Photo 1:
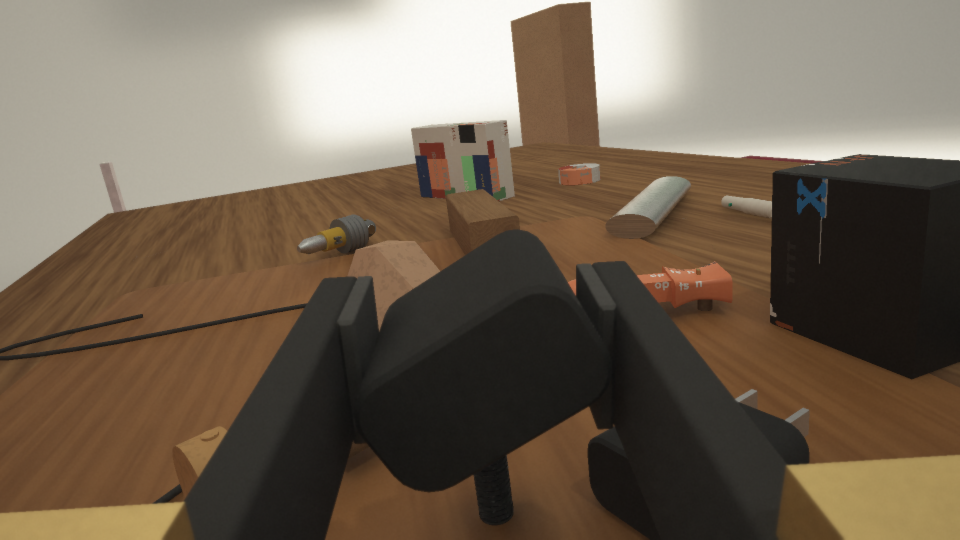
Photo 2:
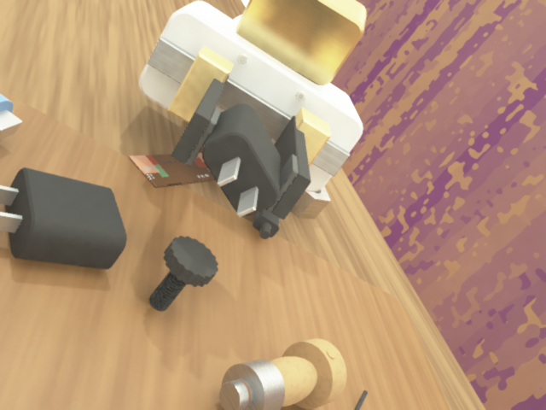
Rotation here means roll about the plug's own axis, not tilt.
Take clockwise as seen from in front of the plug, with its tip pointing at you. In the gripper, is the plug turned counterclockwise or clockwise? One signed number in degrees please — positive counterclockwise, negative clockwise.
-30
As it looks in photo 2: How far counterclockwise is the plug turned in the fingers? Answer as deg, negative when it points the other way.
-30
